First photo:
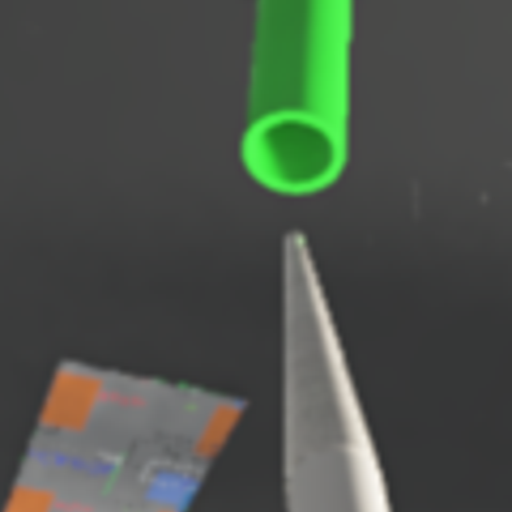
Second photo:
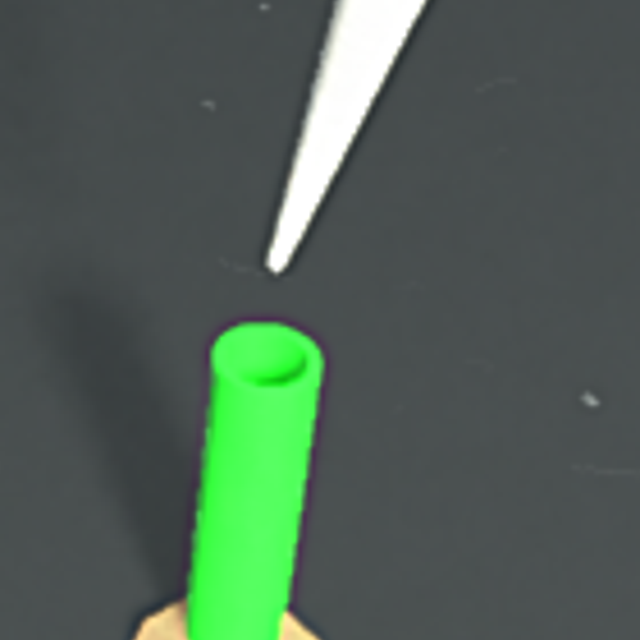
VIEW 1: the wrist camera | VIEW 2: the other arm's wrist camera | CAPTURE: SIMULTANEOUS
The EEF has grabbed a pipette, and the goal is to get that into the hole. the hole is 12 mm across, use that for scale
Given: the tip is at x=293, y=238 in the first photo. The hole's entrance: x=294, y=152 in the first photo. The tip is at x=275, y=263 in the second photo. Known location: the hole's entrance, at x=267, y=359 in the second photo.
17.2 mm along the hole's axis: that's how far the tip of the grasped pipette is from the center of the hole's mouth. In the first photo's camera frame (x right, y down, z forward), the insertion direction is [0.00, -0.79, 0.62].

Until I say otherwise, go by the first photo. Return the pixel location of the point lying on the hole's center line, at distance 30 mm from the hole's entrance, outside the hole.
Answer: x=285, y=298
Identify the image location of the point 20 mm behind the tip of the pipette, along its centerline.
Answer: x=307, y=326
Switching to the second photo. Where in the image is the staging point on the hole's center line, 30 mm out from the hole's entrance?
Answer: x=290, y=179
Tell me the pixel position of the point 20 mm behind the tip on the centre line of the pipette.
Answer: x=320, y=147
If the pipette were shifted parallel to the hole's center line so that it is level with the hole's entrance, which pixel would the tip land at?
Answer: x=262, y=363
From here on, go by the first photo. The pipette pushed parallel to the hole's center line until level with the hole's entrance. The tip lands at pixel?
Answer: x=298, y=158
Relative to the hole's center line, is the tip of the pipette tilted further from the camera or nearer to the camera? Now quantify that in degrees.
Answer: 8.9° further
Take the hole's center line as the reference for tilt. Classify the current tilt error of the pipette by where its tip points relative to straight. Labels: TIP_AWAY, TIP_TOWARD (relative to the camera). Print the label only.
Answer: TIP_AWAY
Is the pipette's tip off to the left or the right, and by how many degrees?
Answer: The left, 7.1°
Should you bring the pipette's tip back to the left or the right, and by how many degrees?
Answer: The right, 7.1°
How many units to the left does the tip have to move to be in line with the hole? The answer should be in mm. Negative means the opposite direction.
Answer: 0.7
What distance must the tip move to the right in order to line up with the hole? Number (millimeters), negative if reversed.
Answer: -0.7
